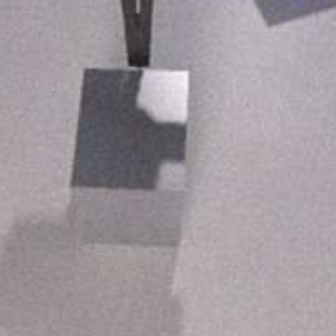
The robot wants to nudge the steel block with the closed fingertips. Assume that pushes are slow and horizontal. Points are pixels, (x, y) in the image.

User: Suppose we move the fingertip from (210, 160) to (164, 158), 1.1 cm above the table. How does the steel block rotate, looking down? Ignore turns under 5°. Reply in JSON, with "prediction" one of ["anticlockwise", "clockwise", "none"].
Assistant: {"prediction": "anticlockwise"}
